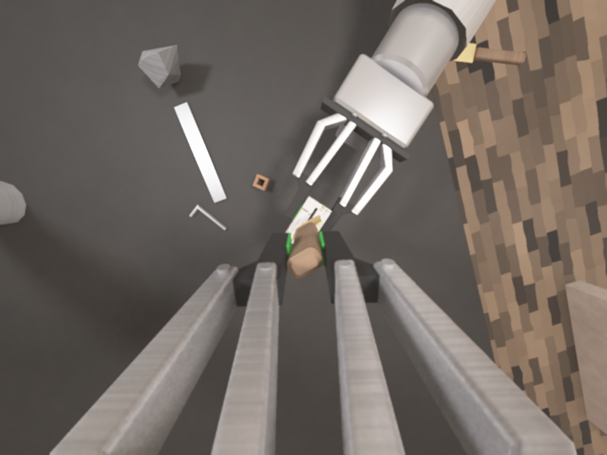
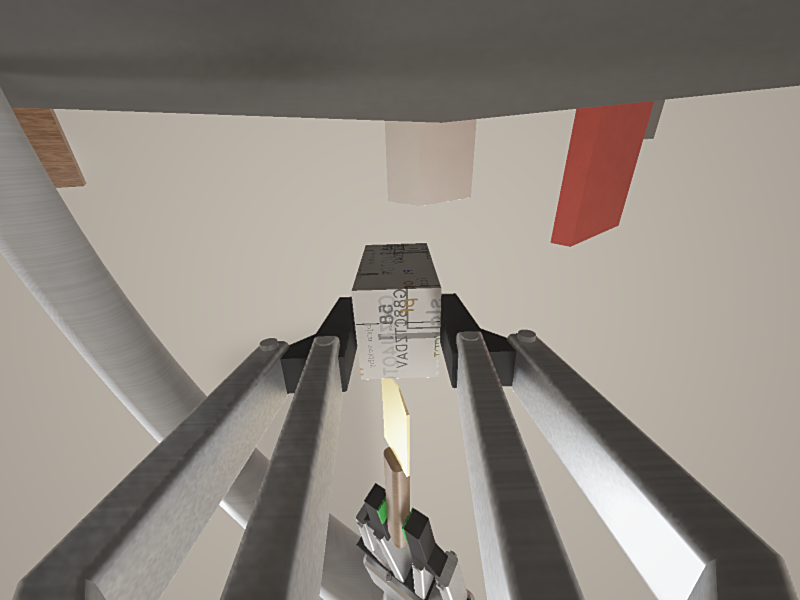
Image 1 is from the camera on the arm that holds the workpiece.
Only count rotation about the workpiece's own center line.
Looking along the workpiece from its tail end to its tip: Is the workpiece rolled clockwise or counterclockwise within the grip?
Counterclockwise

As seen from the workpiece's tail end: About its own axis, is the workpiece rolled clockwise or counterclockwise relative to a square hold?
Counterclockwise

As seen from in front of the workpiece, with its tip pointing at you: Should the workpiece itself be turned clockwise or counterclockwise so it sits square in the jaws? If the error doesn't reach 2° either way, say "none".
Counterclockwise

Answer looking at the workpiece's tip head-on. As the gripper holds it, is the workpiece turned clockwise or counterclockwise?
Clockwise
